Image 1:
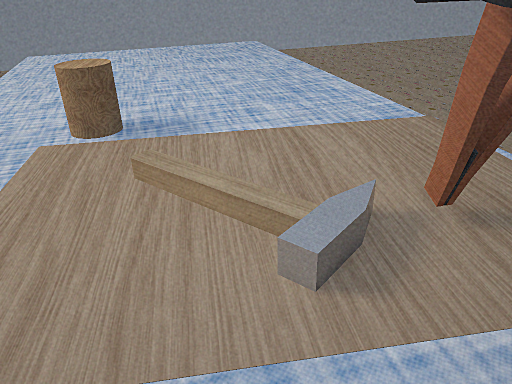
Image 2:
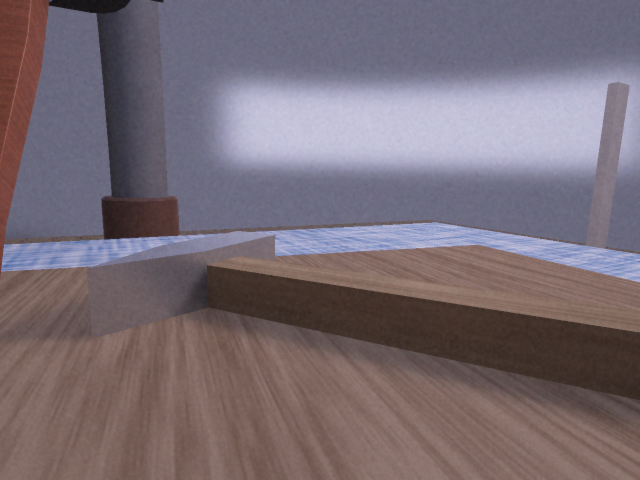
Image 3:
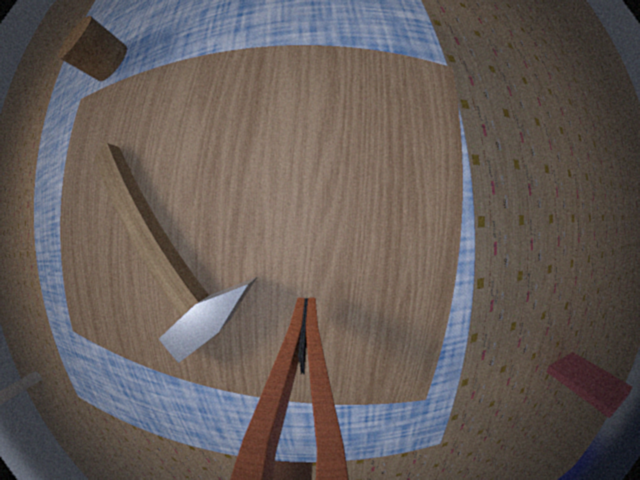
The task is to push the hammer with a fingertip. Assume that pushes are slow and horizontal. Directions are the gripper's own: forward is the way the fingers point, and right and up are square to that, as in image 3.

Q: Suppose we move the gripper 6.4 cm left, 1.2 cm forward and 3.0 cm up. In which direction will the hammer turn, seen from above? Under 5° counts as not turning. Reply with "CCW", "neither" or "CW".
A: CCW

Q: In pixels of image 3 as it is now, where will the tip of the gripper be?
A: [207, 254]

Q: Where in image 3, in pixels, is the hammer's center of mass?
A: [193, 311]

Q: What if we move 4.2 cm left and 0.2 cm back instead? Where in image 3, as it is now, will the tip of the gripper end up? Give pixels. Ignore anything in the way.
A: [239, 306]
